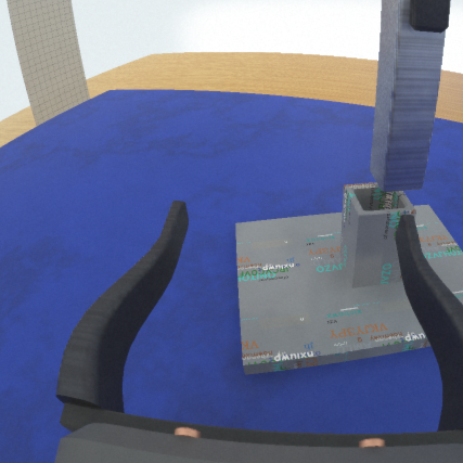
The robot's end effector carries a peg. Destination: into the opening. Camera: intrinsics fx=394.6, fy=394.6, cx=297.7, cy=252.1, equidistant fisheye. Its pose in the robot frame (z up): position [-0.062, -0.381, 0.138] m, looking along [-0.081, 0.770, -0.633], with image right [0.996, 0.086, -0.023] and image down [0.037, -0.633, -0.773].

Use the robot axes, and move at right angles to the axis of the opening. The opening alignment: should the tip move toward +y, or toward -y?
+y
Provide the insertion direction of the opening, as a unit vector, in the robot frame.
[0.00, 0.00, -1.00]
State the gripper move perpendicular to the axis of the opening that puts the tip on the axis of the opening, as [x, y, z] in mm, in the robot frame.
[-6.0, 2.3, 0.0]
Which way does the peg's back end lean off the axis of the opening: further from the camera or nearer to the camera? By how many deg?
Nearer, 3°
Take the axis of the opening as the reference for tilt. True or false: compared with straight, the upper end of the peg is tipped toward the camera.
True
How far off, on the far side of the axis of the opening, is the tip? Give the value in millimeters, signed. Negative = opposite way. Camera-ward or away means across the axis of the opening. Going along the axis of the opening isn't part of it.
-1.3
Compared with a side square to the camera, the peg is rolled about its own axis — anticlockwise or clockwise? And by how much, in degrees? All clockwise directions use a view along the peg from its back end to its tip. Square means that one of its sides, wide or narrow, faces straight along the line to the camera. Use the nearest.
Anticlockwise, 24°
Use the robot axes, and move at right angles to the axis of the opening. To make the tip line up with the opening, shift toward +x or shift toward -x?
-x
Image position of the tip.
(395, 180)
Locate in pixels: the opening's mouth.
(378, 196)
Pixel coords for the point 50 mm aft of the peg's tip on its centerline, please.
(408, 66)
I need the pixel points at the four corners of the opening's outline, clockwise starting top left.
(352, 187), (391, 184), (406, 206), (364, 210)
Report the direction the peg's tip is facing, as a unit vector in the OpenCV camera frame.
[0.02, 0.74, 0.67]
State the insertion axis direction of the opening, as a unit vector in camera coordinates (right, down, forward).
[0.02, 0.77, 0.63]
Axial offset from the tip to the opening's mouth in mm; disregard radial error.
9.8 mm
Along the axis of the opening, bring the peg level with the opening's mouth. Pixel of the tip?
(392, 199)
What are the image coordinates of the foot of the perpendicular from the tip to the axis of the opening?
(380, 177)
